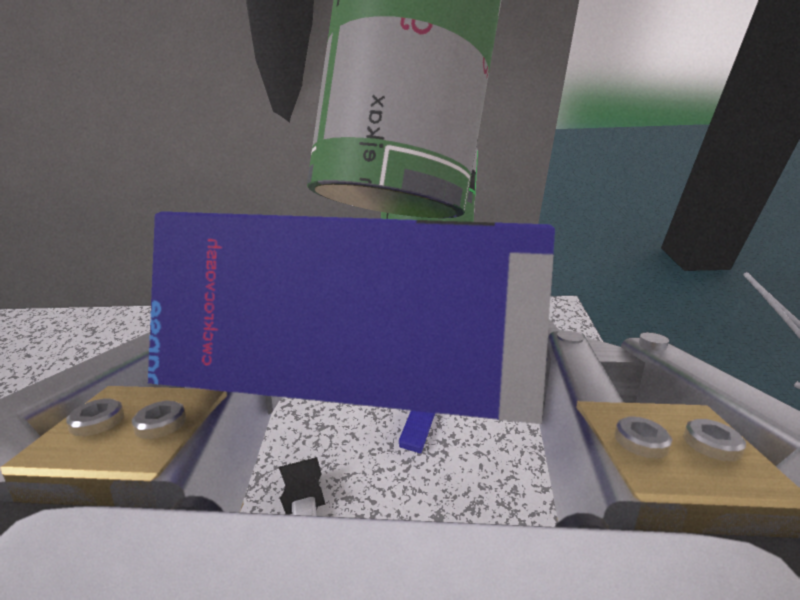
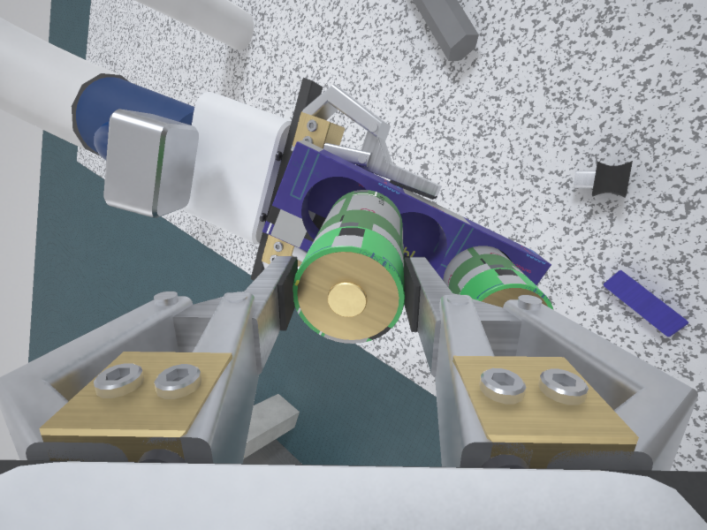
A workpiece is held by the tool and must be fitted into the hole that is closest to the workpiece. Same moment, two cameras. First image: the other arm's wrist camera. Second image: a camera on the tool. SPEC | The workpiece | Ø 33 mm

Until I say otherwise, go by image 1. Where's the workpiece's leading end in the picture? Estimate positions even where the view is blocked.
(386, 203)
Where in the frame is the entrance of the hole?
(383, 246)
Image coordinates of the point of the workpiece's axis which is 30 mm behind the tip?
(409, 56)
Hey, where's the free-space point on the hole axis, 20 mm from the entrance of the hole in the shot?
(389, 133)
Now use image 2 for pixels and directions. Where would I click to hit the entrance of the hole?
(338, 214)
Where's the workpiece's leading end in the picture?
(364, 226)
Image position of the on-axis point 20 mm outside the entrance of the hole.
(334, 225)
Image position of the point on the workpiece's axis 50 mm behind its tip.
(351, 280)
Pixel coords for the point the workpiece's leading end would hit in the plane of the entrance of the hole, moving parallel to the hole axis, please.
(365, 220)
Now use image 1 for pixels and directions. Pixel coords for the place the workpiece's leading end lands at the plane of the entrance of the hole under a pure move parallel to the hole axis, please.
(383, 252)
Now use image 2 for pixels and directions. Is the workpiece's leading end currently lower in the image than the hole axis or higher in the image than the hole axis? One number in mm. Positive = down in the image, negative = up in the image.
3
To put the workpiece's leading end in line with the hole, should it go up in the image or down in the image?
up
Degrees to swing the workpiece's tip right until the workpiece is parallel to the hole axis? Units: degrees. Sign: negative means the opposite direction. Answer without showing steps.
-4
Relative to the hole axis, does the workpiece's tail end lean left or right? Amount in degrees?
left, 4 deg
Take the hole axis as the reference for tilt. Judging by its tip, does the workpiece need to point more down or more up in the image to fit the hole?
down
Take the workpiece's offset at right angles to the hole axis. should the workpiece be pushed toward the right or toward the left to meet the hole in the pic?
toward the left
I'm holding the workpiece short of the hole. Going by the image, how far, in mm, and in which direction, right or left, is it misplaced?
12 mm, right
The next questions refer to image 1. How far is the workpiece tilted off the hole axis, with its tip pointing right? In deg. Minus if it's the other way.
-6
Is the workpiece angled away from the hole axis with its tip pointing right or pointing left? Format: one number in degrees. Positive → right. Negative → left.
-6
